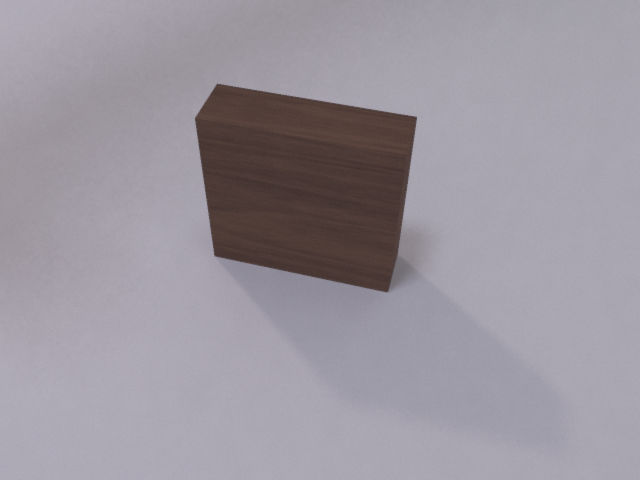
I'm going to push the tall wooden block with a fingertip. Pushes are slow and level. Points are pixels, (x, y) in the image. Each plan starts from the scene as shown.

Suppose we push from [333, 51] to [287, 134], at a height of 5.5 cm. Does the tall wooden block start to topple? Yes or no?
Yes

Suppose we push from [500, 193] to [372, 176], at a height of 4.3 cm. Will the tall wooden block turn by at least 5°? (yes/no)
no

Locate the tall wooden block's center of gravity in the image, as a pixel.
[306, 193]

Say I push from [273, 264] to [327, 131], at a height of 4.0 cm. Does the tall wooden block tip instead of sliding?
Yes

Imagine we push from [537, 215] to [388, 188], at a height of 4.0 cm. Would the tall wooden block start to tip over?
No

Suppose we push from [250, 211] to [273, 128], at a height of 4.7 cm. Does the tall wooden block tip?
Yes.

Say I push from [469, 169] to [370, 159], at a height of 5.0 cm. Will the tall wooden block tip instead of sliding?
No

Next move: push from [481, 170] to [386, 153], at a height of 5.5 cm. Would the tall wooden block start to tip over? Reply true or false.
false
